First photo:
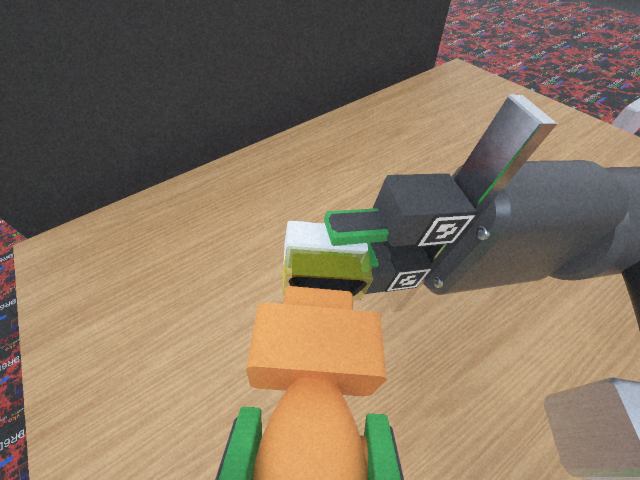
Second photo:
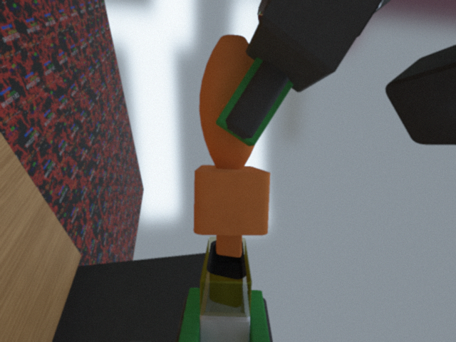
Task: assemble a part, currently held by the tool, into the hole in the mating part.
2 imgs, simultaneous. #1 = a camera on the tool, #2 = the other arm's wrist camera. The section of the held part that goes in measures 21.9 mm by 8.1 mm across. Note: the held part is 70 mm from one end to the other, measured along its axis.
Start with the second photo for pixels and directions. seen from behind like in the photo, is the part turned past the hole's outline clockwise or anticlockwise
anticlockwise

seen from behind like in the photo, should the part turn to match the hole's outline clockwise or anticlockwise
clockwise

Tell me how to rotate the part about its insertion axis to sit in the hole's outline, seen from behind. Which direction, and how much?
Clockwise, 3.6 degrees

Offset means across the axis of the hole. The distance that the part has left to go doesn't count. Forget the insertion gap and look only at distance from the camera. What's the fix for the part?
Move it toward the camera.

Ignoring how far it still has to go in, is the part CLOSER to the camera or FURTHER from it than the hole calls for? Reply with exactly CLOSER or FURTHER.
FURTHER

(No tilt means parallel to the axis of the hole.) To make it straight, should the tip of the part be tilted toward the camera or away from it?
The tip should be tilted 4.4° away from the camera.

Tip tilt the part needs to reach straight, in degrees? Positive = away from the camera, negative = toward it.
+4.4°
